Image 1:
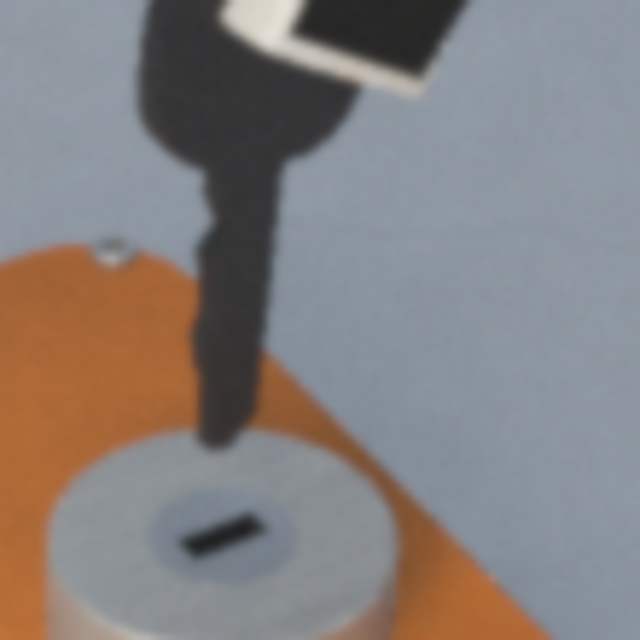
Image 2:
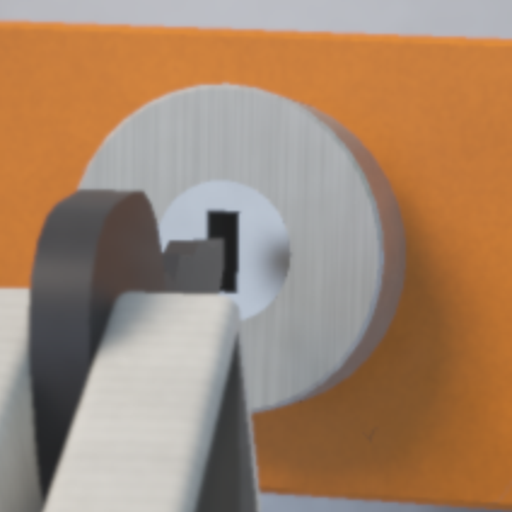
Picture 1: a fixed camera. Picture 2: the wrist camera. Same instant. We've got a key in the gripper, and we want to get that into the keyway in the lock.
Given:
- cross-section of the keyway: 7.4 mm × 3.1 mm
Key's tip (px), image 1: [213, 444]
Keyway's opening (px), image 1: [223, 536]
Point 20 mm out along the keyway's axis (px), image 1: [230, 350]
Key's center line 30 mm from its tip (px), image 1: [248, 115]
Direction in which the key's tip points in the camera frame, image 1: [-0.13, 0.94, 0.30]
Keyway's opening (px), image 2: [222, 251]
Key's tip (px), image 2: [209, 250]
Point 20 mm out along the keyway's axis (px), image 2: [134, 250]
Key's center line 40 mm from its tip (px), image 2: [90, 377]
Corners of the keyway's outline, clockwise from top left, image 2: [207, 209], [239, 211], [238, 293], [205, 291]
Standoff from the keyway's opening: 8.6 mm
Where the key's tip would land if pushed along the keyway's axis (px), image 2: [243, 251]
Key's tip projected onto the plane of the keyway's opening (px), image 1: [210, 524]
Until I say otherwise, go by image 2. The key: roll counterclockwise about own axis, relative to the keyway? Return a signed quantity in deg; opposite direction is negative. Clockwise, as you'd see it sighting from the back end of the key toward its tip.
0.0
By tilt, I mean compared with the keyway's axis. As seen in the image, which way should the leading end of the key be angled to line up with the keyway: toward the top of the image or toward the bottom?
bottom
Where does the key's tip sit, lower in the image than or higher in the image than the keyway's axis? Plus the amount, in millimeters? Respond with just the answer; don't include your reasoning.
Higher, 0.1 mm
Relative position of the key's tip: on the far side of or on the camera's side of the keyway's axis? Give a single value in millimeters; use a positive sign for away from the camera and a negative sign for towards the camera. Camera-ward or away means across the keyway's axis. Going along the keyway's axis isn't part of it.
-1.9
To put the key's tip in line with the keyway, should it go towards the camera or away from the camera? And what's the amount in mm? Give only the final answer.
Away, 1.9 mm
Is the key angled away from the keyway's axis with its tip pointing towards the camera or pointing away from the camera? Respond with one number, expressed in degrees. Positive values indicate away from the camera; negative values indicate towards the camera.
9.6
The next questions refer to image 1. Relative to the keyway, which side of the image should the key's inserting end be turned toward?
Right
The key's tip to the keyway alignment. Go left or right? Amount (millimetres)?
Right, 1.2 mm
